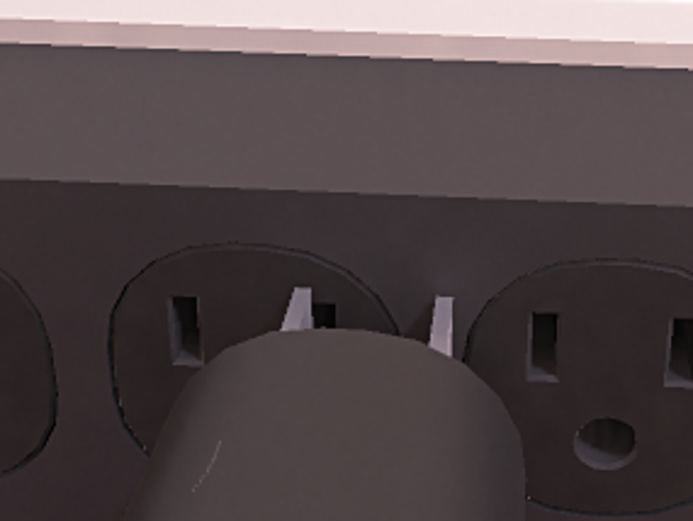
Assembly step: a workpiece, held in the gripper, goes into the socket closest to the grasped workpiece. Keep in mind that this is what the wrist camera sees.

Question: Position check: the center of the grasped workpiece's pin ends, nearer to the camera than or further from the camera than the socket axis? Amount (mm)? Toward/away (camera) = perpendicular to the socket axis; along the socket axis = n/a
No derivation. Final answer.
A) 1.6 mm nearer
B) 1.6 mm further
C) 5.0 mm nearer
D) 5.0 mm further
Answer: C
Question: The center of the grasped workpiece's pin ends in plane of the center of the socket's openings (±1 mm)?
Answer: Yes
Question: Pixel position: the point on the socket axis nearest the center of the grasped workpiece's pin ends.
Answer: (255, 383)
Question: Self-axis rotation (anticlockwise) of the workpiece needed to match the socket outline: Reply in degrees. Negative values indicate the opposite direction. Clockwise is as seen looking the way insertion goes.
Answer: 1.1
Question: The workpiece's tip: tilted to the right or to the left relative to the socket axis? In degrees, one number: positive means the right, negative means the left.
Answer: 0.8
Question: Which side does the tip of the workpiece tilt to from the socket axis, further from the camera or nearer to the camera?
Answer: Further
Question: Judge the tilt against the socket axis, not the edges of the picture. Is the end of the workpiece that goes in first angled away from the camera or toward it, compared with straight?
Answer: away
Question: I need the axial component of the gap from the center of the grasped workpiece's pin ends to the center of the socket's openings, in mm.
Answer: 0.6 mm
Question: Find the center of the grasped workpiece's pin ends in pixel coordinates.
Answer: (373, 367)
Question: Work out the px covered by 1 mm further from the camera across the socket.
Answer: 8.5
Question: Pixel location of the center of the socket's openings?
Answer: (256, 379)
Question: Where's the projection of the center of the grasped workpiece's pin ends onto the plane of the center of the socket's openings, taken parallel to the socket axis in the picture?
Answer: (374, 362)
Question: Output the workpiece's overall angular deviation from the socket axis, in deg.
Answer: 2.9°
